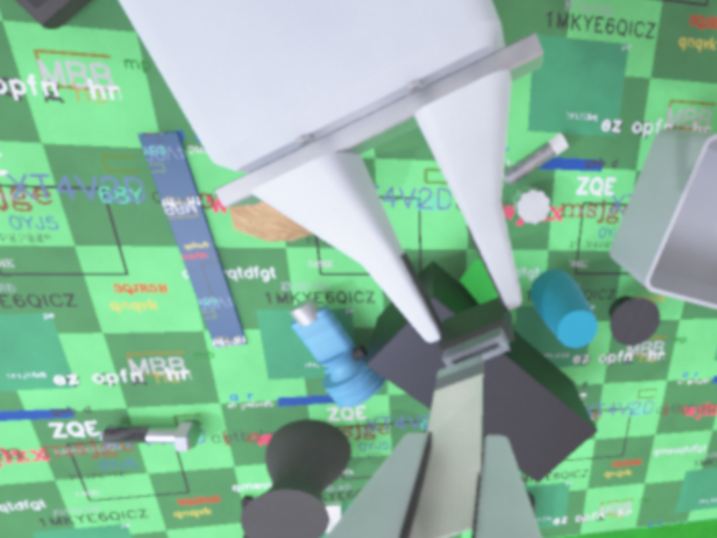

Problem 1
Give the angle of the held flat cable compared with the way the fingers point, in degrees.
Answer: 7 degrees

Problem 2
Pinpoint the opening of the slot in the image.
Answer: [475, 354]

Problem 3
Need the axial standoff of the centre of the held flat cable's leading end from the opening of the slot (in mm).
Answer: 1.9 mm

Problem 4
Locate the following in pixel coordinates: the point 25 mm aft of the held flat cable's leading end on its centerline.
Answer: [455, 418]

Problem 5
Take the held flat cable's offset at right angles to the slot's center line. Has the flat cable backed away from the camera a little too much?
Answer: Yes

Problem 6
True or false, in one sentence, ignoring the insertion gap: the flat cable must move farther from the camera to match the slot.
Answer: False, it must not move farther from the camera.

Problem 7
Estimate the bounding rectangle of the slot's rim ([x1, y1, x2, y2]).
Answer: [451, 342, 500, 366]

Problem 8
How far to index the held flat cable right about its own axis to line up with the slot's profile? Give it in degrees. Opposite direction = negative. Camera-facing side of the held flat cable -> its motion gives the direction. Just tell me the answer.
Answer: -2

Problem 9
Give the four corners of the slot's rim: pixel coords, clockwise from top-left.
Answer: [451, 362], [498, 342], [500, 347], [454, 366]

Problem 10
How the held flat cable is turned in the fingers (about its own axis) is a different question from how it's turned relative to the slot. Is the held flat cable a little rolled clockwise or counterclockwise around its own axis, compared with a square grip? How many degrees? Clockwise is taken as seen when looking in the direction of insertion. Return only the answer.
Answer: counterclockwise, 25 degrees

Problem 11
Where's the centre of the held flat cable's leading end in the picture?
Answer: [460, 363]
